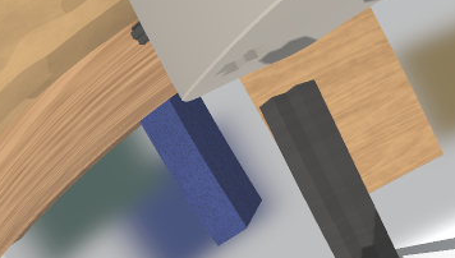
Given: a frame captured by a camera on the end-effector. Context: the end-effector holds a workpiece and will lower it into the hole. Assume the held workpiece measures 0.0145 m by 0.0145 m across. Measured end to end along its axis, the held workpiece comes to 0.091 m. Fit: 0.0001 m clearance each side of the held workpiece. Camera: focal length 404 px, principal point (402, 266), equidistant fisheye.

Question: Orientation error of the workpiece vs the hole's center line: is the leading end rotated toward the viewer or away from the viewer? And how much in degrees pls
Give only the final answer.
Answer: 5.8° away

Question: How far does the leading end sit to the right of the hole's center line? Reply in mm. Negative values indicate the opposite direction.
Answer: +5.4

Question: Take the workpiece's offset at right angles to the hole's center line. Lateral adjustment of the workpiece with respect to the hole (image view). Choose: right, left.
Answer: Left

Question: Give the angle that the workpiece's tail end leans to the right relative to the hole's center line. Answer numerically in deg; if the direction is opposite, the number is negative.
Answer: -3.6

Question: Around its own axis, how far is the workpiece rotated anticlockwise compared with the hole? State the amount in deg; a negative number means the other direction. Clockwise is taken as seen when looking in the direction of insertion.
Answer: +0.1

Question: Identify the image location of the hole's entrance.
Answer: (243, 60)

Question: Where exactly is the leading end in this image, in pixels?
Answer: (288, 94)

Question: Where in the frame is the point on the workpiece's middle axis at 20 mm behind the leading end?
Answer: (323, 166)

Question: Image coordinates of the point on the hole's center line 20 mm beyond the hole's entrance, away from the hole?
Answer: (281, 129)

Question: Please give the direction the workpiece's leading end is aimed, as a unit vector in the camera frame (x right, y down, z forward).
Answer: [-0.40, -0.85, -0.34]

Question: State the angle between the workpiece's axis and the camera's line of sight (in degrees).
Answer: 80.9

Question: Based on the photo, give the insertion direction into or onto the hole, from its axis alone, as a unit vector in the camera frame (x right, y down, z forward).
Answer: [-0.43, -0.79, -0.44]

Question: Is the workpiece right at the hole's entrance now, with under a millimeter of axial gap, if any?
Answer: no

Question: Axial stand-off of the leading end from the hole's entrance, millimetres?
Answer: 13.2 mm

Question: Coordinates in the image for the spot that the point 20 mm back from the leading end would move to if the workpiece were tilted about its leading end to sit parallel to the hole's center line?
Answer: (327, 163)

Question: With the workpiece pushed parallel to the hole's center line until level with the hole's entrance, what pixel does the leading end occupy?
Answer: (262, 49)

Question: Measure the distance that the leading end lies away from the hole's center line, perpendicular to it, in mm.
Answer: 5.4
